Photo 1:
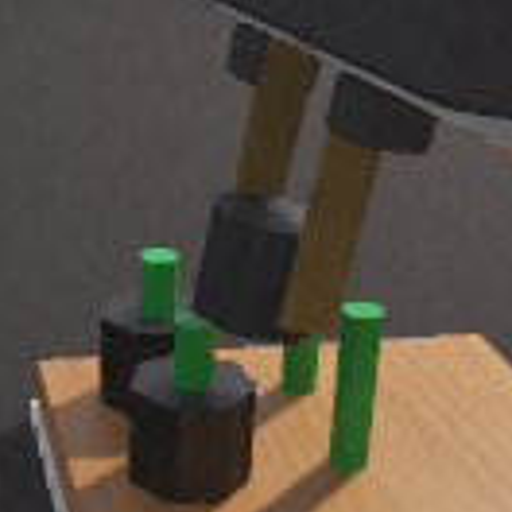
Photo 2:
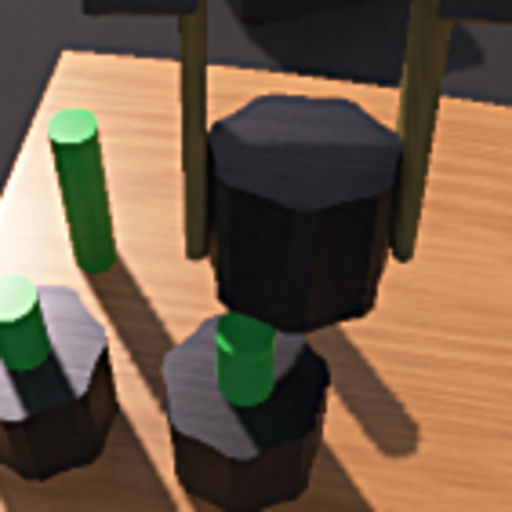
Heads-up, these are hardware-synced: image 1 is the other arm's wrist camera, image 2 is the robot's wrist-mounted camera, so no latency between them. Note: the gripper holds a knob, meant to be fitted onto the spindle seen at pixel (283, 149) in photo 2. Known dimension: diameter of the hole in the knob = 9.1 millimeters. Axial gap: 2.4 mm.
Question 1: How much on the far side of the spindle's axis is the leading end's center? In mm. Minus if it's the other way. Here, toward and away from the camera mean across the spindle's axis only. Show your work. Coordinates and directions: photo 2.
Photo 2: leading end at (296, 270), spindle at (283, 149)
Photo 1: leading end at (252, 317), spindle at (363, 310)
Let g be the gap along the axis, d the offset away from photo 2's camera, and s the offset to the right in photo 2
s ≈ 3.1 mm
In photo 2 it looks -17.4 mm out along the axis: 0.69 g + 0.72 d - 0.01 s = -17.4
In photo 1 it looks -21.7 mm across the axis (right is positive): 0.88 d + 0.47 s = -21.7
Solving: g = 2.3 mm, d = -26.3 mm
Answer: -26.3
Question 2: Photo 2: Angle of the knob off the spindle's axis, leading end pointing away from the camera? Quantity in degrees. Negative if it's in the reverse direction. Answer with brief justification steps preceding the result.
Leading end at (296, 270)
20 mm back along its center line: (304, 160)
If it were straight, that would be at (303, 178)
The difference has a component of 19.8 px away from the camera
At about 5.55 px/mm, that's 19.8 / 5.55 = 3.6 mm
Its back end leans asin(3.6 / 20) = 10° that way, so its leading end points towards the camera
Answer: -10
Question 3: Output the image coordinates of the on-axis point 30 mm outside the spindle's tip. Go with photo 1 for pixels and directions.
(376, 173)
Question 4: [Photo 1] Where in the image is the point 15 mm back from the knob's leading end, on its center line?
(270, 248)
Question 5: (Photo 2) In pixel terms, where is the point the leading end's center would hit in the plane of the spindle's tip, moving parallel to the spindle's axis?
(296, 279)
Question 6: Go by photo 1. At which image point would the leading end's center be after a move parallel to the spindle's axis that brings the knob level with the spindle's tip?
(252, 328)
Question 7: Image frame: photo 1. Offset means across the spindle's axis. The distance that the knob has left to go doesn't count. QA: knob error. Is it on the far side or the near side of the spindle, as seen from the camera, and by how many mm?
Near side, 14.3 mm
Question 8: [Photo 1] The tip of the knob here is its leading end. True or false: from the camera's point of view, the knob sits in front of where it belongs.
True
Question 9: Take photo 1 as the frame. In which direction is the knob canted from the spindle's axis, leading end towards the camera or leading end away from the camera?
towards
